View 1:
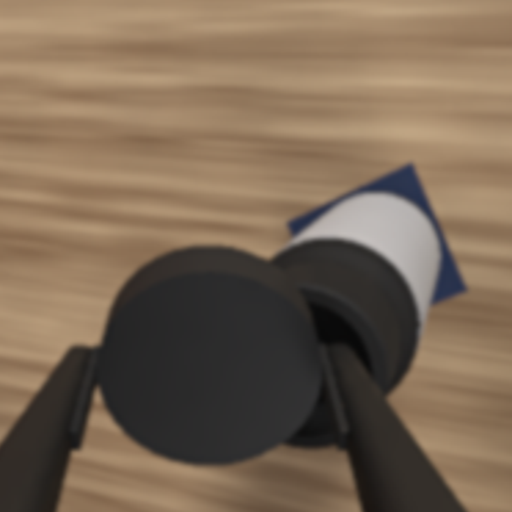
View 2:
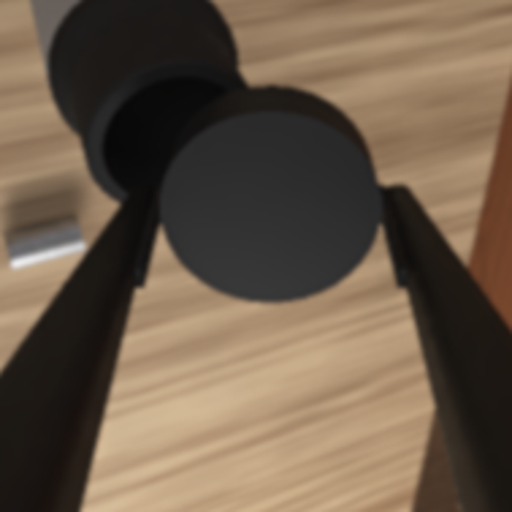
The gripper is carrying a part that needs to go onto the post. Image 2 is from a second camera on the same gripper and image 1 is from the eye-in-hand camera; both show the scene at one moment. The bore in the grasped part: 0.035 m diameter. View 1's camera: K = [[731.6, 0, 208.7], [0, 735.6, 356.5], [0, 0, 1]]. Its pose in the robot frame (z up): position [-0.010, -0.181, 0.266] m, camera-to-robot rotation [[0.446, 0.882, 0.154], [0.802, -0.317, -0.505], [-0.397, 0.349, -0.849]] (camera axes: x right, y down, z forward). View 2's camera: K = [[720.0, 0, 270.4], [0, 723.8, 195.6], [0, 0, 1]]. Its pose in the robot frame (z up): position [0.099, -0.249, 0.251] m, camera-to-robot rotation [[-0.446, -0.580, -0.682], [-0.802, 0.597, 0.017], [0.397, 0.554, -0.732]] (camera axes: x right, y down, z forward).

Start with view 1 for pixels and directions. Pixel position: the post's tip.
(299, 370)
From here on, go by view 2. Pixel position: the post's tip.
(177, 143)
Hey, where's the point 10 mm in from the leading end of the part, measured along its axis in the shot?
(270, 209)
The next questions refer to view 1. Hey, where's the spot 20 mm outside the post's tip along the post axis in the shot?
(272, 411)
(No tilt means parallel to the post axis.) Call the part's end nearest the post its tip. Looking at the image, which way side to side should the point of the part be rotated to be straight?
Right
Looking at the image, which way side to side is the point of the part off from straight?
Left
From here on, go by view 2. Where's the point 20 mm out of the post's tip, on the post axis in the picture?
(207, 210)
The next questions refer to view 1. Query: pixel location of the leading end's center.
(209, 342)
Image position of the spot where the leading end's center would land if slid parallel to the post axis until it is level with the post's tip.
(223, 329)
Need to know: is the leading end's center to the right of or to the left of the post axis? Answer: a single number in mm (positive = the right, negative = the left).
-15.2
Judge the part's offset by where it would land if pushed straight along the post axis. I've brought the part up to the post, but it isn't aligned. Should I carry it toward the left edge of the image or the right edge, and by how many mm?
The right edge, 15.2 mm
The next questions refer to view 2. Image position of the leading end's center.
(270, 181)
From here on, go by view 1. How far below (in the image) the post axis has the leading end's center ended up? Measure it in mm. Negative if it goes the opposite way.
-6.6
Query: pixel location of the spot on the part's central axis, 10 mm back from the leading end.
(209, 370)
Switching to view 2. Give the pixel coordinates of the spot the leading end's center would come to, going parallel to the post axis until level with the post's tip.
(256, 156)
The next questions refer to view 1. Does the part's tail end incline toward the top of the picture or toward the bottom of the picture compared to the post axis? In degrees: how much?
Down, 10°
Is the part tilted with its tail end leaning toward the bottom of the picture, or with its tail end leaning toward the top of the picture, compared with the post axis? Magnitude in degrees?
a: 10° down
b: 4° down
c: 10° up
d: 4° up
a
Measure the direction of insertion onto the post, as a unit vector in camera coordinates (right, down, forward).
[0.33, -0.32, 0.88]
